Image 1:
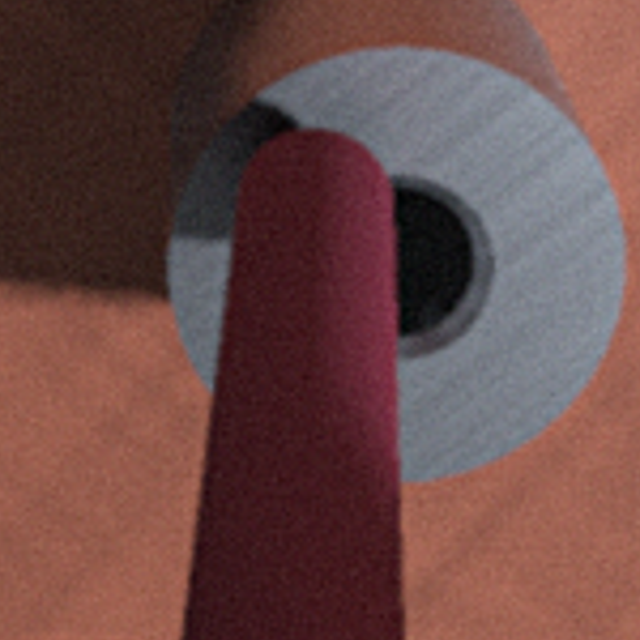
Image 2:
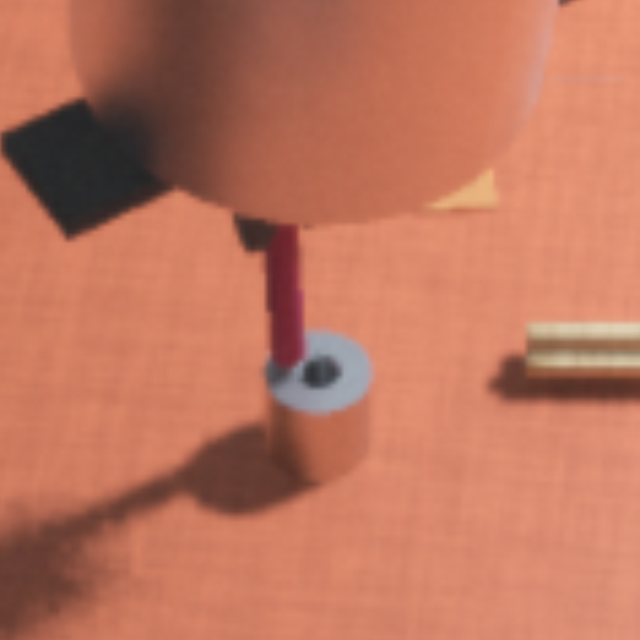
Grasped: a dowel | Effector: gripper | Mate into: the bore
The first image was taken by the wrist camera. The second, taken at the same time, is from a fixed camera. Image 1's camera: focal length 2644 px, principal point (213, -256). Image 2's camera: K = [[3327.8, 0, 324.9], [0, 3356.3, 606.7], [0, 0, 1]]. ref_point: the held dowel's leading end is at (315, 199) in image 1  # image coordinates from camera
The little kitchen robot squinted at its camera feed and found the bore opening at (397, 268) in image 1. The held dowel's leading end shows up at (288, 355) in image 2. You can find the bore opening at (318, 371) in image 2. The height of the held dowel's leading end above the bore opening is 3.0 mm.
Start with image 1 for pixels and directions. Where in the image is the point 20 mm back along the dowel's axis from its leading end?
(305, 399)
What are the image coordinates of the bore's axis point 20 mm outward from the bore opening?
(438, 461)
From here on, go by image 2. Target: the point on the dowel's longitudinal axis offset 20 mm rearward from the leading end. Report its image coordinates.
(283, 286)
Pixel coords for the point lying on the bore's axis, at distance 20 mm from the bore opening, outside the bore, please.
(318, 298)
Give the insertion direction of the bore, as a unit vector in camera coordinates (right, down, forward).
[-0.01, 0.62, 0.79]
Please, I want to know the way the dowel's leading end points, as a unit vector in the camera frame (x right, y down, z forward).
[0.03, 0.57, 0.82]
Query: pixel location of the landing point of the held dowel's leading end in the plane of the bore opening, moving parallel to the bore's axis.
(288, 366)
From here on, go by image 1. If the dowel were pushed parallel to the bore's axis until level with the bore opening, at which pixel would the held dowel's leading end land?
(312, 176)
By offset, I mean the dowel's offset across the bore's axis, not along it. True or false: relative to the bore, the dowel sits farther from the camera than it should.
False
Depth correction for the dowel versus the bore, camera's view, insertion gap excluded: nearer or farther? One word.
farther
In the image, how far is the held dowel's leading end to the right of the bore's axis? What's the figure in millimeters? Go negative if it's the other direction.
-3
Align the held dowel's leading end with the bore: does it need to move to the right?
Yes
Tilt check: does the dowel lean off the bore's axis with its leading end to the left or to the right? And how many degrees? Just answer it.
4° right
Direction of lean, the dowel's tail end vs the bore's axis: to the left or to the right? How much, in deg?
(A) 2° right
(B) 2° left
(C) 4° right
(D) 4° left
D
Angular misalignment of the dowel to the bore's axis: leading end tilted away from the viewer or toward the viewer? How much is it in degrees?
1° toward
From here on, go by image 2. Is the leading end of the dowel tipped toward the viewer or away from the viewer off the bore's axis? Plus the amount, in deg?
3° away
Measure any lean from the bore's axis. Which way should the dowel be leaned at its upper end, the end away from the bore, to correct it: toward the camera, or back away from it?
Back away from it
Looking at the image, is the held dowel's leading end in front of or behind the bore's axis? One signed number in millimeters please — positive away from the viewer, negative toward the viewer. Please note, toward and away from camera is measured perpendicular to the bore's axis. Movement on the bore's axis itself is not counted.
1
